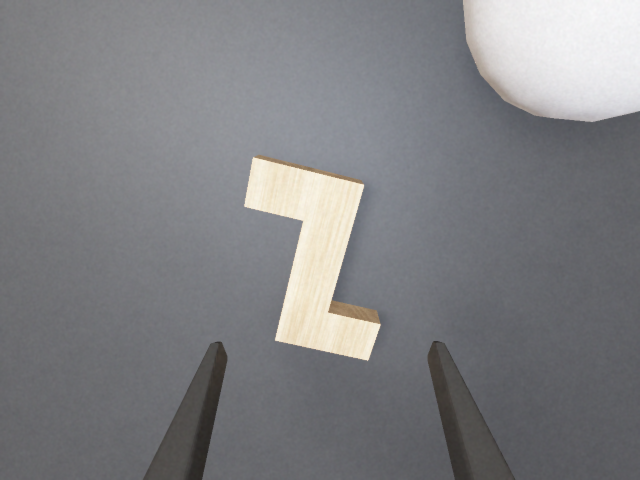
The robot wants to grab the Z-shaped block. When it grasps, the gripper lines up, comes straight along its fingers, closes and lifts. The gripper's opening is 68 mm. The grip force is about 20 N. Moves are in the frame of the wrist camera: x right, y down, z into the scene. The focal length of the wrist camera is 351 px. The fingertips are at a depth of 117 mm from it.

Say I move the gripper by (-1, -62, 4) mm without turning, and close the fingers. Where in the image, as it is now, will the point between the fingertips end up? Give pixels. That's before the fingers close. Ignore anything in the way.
(322, 164)

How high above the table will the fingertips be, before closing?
23 mm

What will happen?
The fingers miss it, and close on air.

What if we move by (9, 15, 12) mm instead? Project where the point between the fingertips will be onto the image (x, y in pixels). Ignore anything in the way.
(352, 380)

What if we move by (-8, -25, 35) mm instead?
(306, 266)

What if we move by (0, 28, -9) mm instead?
(327, 450)

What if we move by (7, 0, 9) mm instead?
(346, 341)
